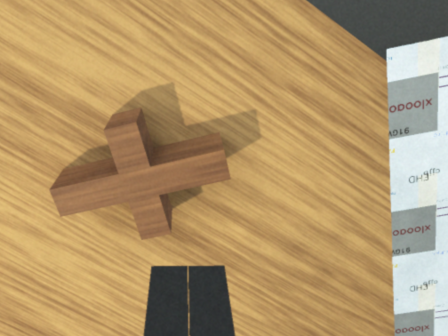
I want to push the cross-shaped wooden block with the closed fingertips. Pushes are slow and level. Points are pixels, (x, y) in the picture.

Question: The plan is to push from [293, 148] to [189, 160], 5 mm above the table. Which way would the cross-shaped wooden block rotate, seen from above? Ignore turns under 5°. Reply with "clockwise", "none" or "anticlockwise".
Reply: none
